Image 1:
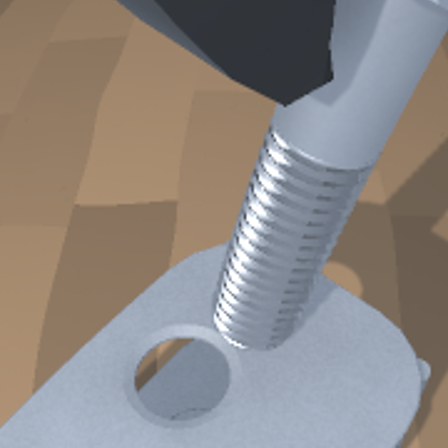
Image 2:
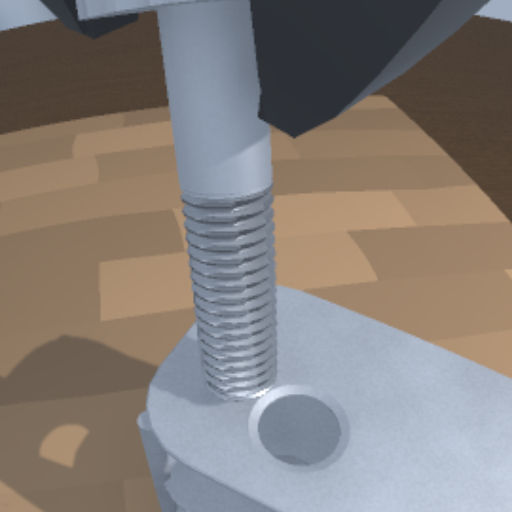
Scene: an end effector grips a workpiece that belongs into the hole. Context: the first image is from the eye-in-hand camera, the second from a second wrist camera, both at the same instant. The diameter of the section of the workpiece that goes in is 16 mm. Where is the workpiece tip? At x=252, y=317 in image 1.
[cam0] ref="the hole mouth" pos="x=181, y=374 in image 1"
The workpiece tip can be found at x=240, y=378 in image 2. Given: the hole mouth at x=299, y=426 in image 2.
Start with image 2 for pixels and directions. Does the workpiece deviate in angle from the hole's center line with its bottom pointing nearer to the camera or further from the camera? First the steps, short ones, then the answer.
If it were straight, the workpiece would be seen about 36° from end-on
It's seen about 49° from end-on
Its back end leans 49 - 36 = 13° further from the camera, so its bottom points nearer to the camera
So: nearer

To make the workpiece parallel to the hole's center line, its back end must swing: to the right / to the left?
right

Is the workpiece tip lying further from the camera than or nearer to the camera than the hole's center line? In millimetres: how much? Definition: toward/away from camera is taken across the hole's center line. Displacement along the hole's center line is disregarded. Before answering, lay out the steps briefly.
Image 2: bottom at x=240, y=378, hole at x=299, y=426
Image 1: bottom at x=252, y=317, hole at x=181, y=374
Let g be the gap along the axis, d the offset away from image 2's camera, and s the offset to the right in image 2
s ≈ -13.8 mm
In image 2 it looks 7.0 mm out along the axis: 0.53 g + 0.84 d + 0.1 s = 7.0
In image 1 it looks 7.5 mm out along the axis: 0.52 g - 0.46 d - 0.72 s = 7.5
Solving: g = 2.7 mm, d = 8.3 mm
So: 8.3 mm further
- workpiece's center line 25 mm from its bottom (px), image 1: x=289, y=221
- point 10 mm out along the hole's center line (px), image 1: x=175, y=342
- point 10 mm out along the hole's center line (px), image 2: x=306, y=399
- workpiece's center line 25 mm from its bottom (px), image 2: x=233, y=274
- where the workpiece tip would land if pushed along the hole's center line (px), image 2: x=239, y=385
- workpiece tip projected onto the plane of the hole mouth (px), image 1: x=252, y=325

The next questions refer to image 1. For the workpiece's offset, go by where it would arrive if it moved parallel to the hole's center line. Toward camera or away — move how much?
8.6 mm toward the camera.

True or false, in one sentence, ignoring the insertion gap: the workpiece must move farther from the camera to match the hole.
False, it must not move farther from the camera.
